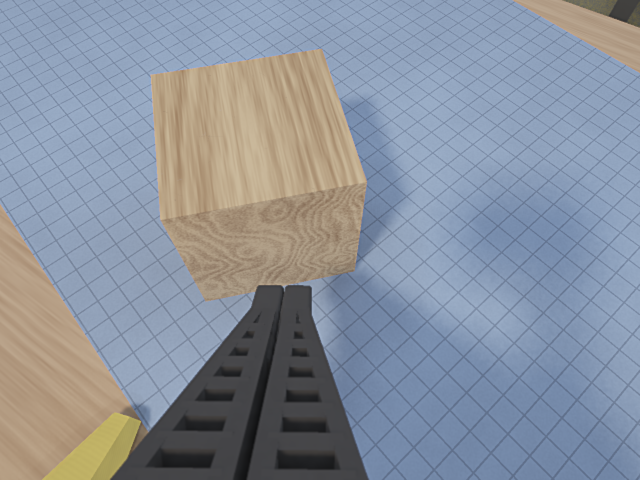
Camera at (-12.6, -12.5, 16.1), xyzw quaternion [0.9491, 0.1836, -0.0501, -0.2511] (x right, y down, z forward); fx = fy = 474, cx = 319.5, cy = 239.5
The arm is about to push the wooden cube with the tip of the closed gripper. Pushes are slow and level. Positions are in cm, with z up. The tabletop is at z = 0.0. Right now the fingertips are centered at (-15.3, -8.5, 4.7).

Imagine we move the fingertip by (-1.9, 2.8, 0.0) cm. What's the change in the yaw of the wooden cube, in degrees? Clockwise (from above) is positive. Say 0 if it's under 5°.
0

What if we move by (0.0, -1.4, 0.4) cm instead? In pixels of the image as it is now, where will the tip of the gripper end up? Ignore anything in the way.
(259, 348)

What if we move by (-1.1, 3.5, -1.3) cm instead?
(301, 210)
